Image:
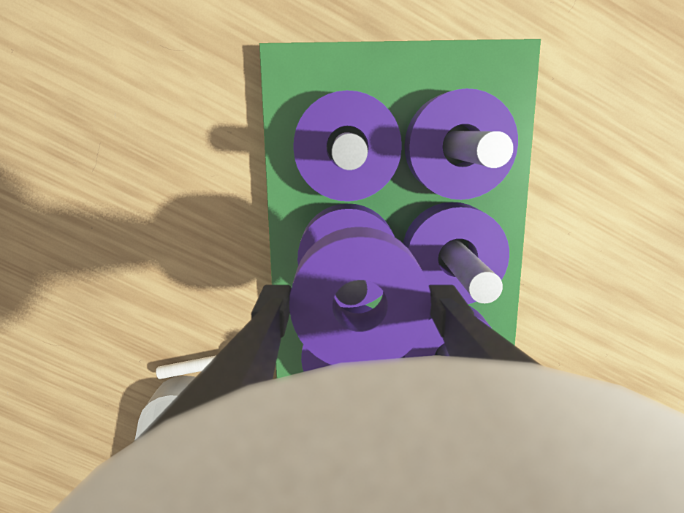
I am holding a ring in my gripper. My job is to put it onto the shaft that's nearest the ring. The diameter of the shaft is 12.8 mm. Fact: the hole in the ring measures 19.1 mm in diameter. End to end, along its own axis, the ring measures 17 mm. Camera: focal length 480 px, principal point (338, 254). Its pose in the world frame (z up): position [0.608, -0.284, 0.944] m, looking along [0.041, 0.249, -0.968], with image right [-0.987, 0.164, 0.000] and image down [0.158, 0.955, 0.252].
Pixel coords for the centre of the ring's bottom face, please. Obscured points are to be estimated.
(358, 289)
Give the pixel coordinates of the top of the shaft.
(350, 289)
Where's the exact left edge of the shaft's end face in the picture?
(334, 291)
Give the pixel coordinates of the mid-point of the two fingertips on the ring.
(359, 296)
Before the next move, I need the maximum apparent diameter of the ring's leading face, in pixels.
128
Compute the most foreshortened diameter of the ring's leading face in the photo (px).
121
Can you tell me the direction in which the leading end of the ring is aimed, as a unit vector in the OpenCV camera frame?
[0.00, -0.25, 0.97]
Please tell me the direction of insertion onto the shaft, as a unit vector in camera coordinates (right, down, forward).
[0.00, -0.25, 0.97]
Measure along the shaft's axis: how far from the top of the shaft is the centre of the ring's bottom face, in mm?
4 mm
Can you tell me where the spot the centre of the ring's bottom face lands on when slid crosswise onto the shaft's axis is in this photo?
(351, 293)
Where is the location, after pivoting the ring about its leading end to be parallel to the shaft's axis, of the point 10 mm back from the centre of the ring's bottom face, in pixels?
(359, 298)
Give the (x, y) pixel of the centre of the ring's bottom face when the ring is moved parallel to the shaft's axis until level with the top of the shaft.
(357, 286)
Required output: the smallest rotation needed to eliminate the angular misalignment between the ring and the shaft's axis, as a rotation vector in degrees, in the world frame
[0, 0, 0]
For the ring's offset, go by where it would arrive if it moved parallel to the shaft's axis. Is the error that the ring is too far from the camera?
No
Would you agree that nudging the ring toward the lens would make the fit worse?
Yes
